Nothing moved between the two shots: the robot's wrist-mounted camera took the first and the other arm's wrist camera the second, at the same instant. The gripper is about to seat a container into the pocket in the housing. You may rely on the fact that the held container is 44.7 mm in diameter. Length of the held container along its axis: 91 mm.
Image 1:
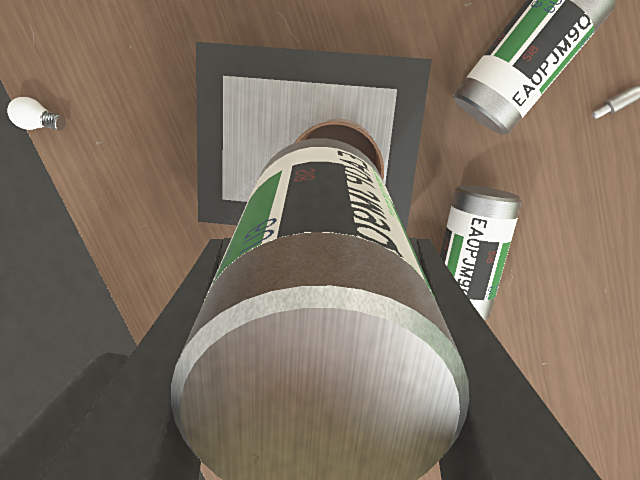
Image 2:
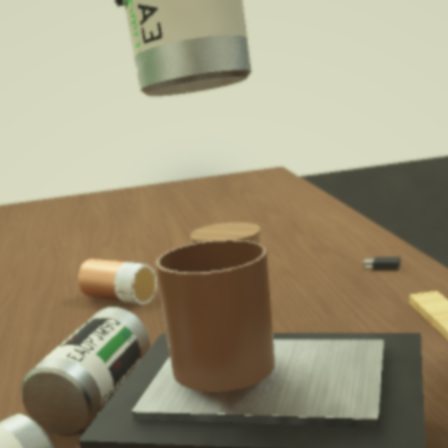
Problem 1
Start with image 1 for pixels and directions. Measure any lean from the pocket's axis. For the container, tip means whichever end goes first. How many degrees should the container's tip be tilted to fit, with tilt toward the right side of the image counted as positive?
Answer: 4°

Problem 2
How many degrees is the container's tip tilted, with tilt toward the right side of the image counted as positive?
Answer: -4°

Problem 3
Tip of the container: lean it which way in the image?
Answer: Right

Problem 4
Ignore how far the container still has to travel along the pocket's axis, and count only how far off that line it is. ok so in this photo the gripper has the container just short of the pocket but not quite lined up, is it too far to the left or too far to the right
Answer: too far to the left

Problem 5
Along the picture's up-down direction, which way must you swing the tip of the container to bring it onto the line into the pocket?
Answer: Downward

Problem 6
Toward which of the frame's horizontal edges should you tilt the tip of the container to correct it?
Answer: Toward the bottom edge

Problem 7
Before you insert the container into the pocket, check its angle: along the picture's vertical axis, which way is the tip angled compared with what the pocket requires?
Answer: Up
